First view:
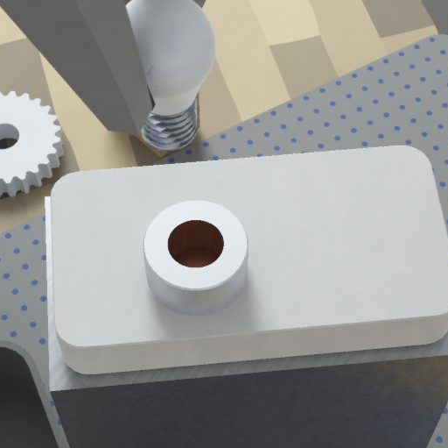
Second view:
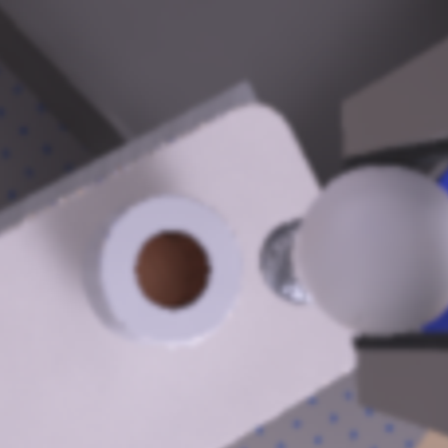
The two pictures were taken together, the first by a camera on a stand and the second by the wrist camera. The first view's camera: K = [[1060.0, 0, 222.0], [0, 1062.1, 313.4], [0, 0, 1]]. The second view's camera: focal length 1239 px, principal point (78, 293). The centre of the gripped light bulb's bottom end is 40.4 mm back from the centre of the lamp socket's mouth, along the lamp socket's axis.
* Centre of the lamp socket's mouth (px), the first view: (195, 243)
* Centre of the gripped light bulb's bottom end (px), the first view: (169, 129)
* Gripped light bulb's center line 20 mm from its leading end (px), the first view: (164, 63)
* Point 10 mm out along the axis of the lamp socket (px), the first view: (194, 220)
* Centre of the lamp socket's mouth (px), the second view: (173, 269)
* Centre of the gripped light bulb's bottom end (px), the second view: (297, 261)
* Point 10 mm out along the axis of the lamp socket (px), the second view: (191, 267)
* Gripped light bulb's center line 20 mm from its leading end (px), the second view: (363, 253)
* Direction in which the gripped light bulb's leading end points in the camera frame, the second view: [-0.23, 0.03, 0.97]
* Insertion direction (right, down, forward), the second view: [-0.23, 0.03, 0.97]
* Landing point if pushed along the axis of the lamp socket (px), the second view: (202, 273)
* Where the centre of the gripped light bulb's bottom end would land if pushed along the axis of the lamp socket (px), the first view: (176, 234)

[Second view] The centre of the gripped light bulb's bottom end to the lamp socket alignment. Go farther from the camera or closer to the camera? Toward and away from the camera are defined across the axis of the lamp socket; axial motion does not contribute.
Closer

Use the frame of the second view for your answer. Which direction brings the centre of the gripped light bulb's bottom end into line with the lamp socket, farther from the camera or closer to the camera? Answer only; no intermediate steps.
Closer

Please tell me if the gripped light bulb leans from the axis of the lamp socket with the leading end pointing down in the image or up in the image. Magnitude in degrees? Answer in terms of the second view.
0°

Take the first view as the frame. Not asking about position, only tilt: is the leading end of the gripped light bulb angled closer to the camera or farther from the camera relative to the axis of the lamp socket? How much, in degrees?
0°
